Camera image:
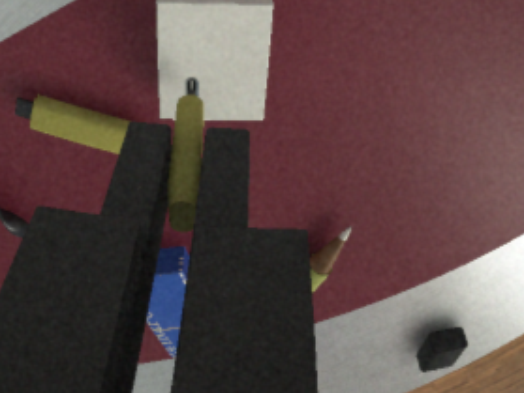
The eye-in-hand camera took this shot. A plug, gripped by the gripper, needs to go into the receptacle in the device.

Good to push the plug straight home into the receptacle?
Yes. It's lined up and straight, so push it straight in.
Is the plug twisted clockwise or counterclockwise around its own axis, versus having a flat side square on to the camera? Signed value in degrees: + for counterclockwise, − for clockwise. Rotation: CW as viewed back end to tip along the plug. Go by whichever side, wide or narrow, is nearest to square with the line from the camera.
3.1
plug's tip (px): (191, 99)
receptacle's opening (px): (191, 90)
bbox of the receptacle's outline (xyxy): [187, 79, 196, 101]
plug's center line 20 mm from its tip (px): (188, 140)
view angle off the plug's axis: 35.8°
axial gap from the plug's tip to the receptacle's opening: 5.2 mm
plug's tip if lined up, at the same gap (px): (190, 99)
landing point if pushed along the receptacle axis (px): (191, 90)
